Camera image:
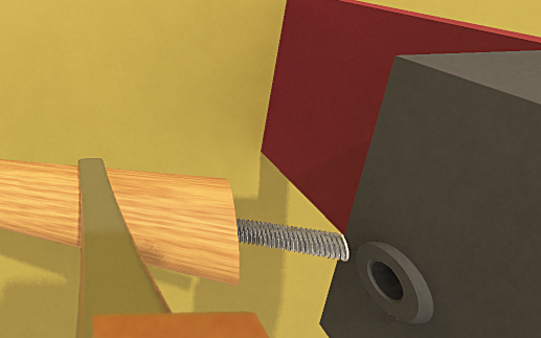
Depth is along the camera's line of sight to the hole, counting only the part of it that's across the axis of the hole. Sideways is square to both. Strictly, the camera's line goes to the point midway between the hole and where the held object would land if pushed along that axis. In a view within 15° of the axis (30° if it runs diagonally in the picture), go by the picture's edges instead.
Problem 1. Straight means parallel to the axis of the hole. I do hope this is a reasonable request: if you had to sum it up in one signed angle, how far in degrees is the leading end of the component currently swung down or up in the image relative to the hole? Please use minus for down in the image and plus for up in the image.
-11°
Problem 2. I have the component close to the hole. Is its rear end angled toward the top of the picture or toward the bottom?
Top
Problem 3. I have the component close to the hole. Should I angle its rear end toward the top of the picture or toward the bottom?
Bottom
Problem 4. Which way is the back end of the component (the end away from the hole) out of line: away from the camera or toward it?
Away from the camera
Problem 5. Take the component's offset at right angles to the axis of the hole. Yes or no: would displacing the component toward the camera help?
Yes
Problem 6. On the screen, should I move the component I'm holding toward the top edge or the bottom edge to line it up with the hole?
bottom
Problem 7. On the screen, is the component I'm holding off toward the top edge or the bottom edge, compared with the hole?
top
